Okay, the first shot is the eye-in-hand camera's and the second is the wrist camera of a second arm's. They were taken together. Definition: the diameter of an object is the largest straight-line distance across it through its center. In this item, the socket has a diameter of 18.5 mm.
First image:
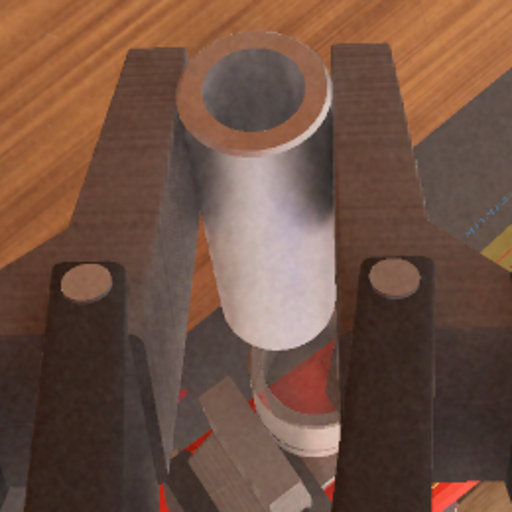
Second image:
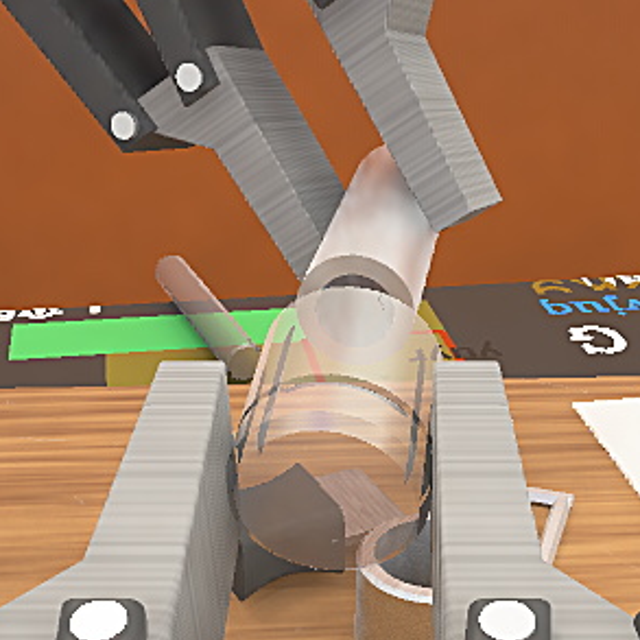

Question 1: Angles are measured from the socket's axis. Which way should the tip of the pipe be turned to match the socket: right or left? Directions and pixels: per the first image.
Left

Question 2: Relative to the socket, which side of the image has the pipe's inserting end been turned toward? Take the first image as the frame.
Right

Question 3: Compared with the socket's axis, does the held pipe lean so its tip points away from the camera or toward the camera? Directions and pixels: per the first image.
toward

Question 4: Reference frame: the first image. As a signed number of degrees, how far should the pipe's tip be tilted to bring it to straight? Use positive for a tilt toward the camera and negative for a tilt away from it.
-7.0°

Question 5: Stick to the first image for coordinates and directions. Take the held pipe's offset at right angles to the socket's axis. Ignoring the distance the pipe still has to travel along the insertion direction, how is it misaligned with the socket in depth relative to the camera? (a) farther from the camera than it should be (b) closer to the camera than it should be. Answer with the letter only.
a

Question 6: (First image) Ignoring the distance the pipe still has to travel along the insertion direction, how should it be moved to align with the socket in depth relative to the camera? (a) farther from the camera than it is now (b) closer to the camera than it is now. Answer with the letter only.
b
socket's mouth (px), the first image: [315, 361]
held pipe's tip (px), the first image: [278, 296]
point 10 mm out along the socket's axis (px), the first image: [315, 345]
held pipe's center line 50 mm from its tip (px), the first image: [256, 112]
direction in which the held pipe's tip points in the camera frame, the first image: [0.03, 0.56, 0.83]
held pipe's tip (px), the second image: [355, 311]
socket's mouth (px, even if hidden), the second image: [353, 363]
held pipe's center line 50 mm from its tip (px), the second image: [397, 197]
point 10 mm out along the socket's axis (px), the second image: [361, 322]
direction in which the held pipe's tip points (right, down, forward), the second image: [-0.12, 0.53, -0.84]
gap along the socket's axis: 2.4 cm
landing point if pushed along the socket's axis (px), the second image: [335, 404]
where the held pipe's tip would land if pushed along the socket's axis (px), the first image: [281, 338]
